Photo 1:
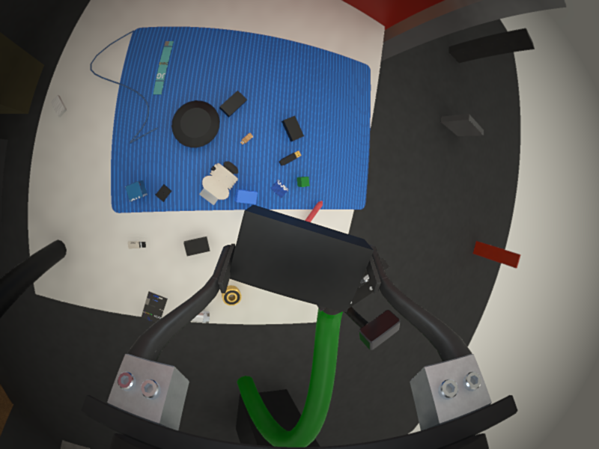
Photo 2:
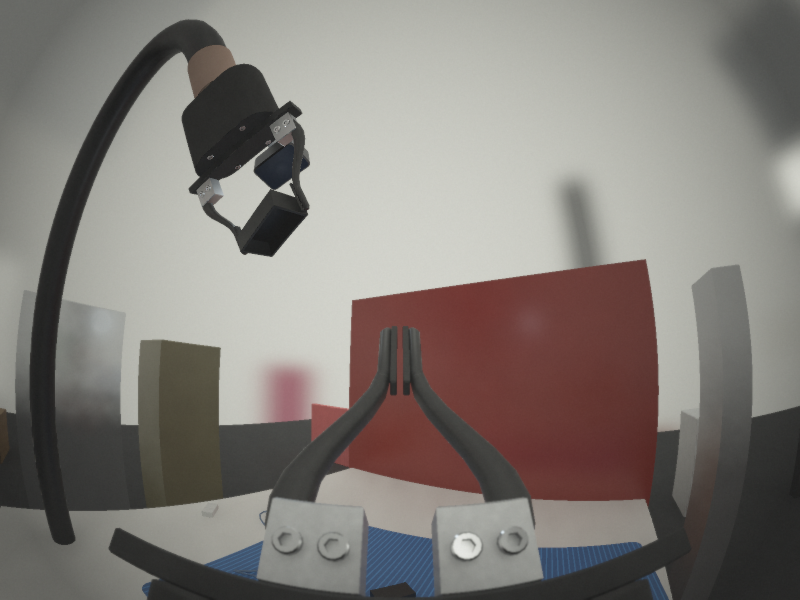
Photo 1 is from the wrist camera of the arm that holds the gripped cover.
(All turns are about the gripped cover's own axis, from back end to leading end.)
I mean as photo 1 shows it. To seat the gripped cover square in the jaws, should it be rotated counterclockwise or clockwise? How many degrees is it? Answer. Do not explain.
17 degrees counterclockwise
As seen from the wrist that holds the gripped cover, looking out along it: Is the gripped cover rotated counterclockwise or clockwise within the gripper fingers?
clockwise
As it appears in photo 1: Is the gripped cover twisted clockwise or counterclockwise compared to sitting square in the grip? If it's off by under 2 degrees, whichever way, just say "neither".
clockwise
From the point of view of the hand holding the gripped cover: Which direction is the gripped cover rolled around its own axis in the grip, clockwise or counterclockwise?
clockwise
